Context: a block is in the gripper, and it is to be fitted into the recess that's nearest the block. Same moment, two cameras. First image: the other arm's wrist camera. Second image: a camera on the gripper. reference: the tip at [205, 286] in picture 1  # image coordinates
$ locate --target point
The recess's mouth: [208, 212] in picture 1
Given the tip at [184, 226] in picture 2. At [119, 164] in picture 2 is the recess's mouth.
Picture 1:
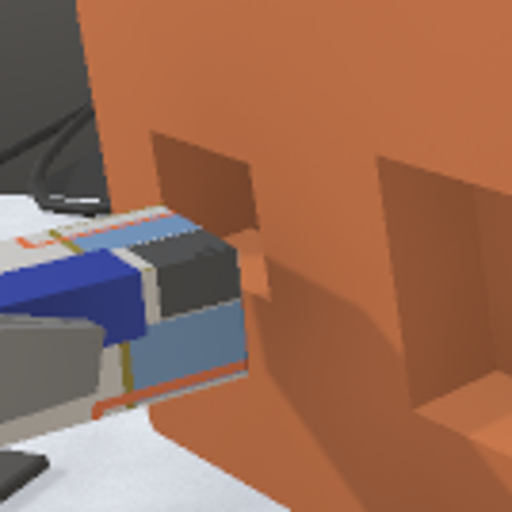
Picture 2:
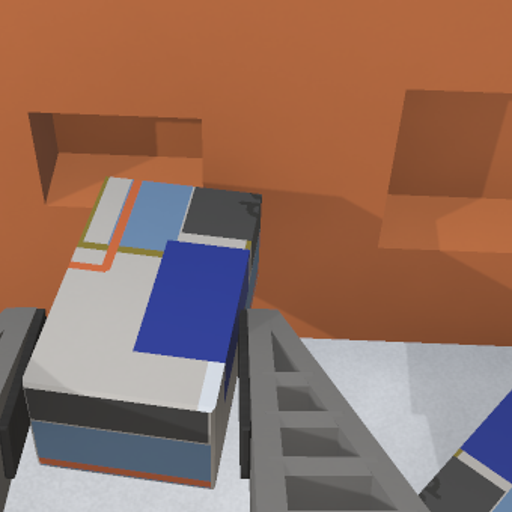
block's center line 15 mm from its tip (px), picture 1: [97, 314]
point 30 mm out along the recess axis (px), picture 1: [7, 286]
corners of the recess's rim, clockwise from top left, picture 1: [149, 129], [249, 163], [270, 301], [171, 257]
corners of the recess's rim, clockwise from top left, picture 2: [27, 112], [201, 118], [203, 212], [45, 205]
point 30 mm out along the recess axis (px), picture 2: [92, 308]
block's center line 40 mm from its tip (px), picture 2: [124, 427]
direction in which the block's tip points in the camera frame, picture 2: [0.15, -0.69, 0.70]
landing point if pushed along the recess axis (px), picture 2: [188, 192]
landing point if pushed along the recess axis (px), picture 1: [256, 266]
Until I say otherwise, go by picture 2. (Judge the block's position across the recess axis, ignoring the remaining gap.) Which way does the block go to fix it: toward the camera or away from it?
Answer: Toward the camera, 3.5 mm.
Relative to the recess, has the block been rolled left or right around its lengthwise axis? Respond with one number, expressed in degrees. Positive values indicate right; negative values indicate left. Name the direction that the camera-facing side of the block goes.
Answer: 0
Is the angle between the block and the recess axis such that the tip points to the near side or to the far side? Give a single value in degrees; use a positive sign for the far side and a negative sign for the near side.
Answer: 3
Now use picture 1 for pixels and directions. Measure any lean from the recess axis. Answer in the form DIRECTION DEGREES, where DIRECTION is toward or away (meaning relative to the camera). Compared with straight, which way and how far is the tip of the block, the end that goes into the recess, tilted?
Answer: toward 4
